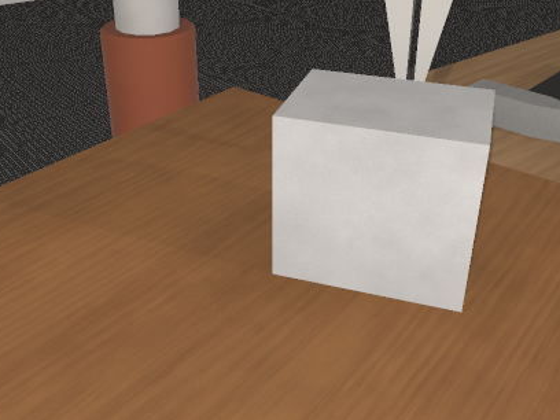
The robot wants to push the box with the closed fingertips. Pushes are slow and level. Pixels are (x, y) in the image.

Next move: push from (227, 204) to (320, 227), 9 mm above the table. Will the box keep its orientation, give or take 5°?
Yes
